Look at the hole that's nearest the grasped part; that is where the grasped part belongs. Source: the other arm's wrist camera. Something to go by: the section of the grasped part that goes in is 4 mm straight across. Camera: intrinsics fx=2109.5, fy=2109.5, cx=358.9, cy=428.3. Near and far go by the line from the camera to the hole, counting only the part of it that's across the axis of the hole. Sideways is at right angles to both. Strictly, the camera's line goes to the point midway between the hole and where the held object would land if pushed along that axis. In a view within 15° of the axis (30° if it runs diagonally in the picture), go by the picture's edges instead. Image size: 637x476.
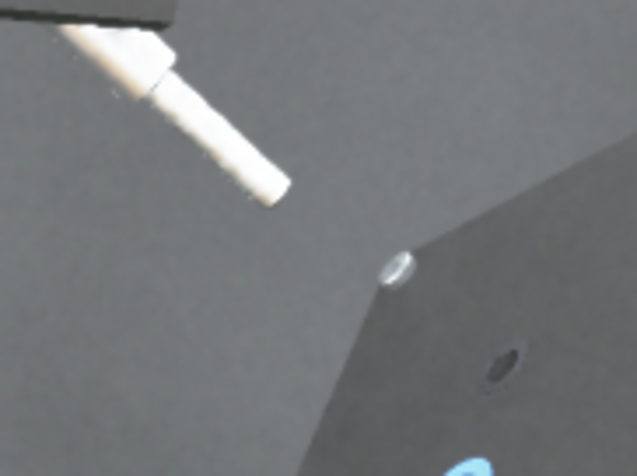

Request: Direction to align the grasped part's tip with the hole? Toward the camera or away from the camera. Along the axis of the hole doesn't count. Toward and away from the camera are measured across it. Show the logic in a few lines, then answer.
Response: Tip at (279, 198), hole at (502, 367)
Gap along the axis ≈ 32.4 mm
Pushed straight in, it lands at (490, 390)
Its miss has a component of 7.0 px toward the camera
Scale that way ≈ 3.8 px/mm
Offset = 7.0 / 3.8 = 1.8 mm
Answer: Away
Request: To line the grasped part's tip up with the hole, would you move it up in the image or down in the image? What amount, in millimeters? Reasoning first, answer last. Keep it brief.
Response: Tip at (279, 198), hole at (502, 367)
Gap along the axis ≈ 32.4 mm
Pushed straight in, it lands at (490, 390)
Its miss has a component of 25.6 px down in the image
Scale that way ≈ 9.15 px/mm
Offset = 25.6 / 9.15 = 2.8 mm
Answer: 2.8 mm up
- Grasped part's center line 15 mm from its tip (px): (172, 100)
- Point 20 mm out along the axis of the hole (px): (376, 251)
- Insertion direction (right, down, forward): [0.70, 0.61, 0.39]
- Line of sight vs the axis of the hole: 66°
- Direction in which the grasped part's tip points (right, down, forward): [0.71, 0.63, 0.33]
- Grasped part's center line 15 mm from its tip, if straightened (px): (173, 101)
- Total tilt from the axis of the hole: 3°
